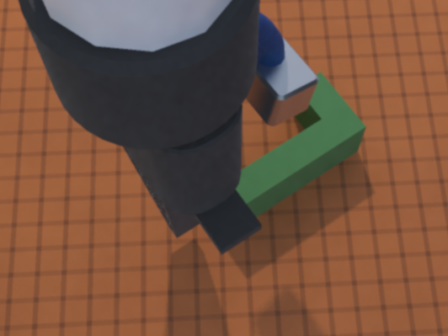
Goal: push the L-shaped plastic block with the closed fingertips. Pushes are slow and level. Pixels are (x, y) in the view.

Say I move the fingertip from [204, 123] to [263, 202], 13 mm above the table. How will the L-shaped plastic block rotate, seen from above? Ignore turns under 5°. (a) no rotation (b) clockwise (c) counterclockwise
c
